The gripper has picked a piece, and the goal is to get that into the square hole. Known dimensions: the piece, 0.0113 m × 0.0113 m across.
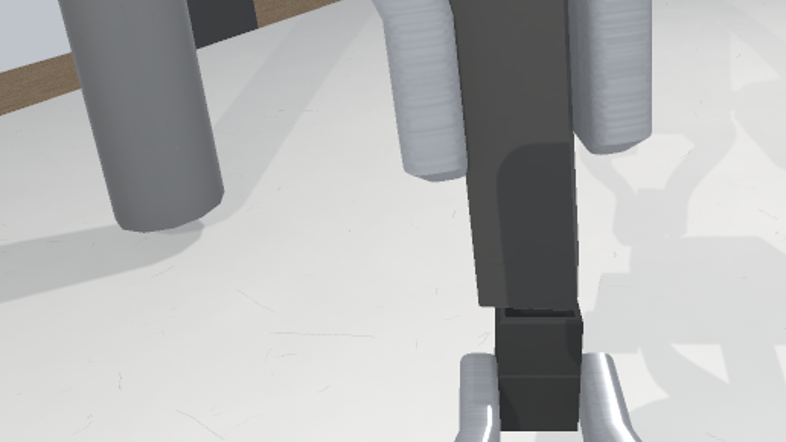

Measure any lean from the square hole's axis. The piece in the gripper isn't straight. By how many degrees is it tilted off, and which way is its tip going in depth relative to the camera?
4°, tip away from the camera
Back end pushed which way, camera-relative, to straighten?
Away from the camera.
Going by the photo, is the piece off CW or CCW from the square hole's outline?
It's off 10° CW.
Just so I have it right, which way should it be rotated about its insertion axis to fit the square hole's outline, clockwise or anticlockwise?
Anticlockwise
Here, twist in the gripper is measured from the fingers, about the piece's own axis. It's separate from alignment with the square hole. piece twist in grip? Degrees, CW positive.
+19°
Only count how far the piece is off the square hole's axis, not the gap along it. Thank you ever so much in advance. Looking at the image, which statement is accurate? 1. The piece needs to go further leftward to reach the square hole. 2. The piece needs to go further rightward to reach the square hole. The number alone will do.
2
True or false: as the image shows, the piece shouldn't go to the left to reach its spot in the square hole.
True
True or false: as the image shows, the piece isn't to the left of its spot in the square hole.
False
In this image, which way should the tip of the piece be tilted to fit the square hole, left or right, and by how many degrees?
Left, 5 degrees
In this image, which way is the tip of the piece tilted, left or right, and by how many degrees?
Right, 5 degrees
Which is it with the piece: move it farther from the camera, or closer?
Move it farther from the camera, 36.9 mm.
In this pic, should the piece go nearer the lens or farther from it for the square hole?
Farther
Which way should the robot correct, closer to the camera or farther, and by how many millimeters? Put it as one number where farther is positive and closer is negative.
+36.9 mm
